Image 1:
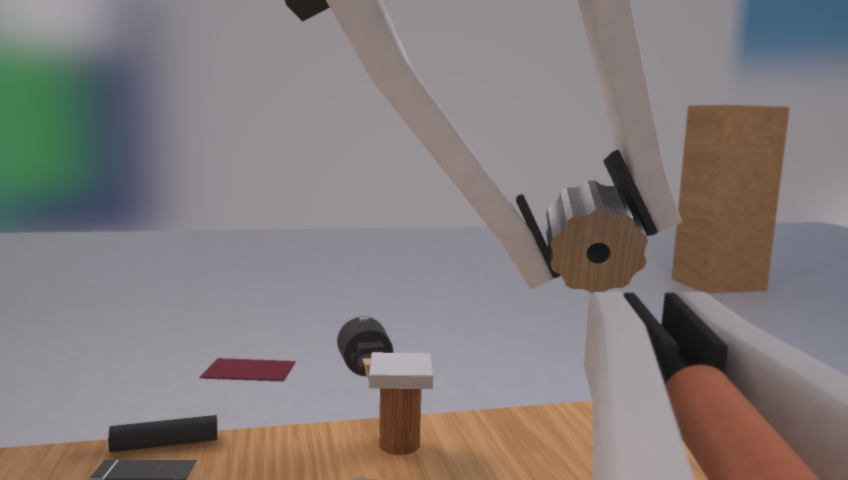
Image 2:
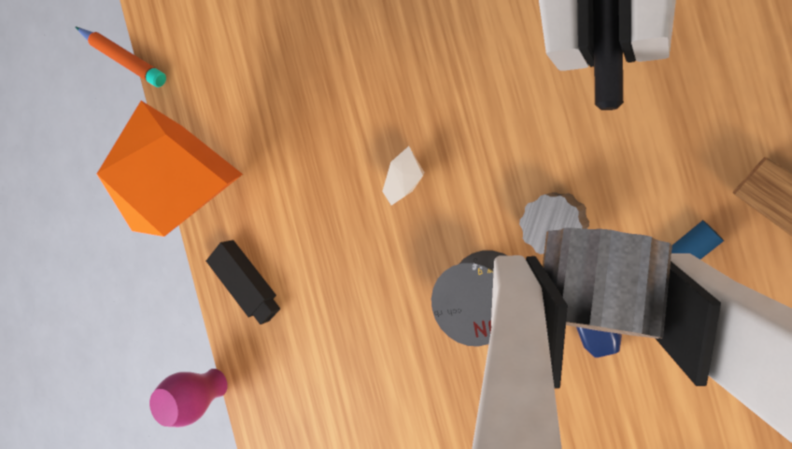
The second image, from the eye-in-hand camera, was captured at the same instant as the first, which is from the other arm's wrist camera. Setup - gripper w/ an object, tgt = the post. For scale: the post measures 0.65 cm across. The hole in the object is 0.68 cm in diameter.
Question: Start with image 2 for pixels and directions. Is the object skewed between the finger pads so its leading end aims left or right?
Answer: Right
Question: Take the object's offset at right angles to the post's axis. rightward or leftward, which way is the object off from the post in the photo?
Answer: leftward
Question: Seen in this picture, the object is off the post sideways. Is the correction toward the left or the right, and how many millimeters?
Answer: Toward the right, 0.8 mm
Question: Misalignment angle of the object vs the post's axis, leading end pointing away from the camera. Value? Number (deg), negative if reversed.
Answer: 11
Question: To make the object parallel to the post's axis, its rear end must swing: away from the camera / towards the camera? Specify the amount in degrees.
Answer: Away, 11 degrees
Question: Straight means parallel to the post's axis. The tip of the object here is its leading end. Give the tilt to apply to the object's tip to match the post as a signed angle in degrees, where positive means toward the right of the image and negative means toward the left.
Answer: -7°
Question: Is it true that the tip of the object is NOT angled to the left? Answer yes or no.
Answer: yes
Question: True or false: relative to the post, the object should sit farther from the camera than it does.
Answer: True
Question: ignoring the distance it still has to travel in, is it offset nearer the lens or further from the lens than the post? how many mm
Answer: nearer the lens, 3.9 mm
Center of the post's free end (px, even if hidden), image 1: [628, 308]
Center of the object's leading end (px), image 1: [598, 253]
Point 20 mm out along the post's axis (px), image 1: [606, 279]
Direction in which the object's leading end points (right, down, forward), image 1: [-0.10, 0.47, -0.88]
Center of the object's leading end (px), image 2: [607, 240]
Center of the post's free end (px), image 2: [609, 108]
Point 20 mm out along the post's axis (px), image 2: [610, 193]
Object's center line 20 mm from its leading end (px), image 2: [597, 327]
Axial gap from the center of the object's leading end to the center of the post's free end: 31.0 mm
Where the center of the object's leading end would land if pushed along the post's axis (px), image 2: [605, 106]
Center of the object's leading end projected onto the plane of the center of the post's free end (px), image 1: [631, 292]
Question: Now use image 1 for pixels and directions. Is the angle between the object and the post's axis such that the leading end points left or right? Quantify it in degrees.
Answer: Left, 6 degrees
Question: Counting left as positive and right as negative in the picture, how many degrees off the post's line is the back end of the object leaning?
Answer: -6°
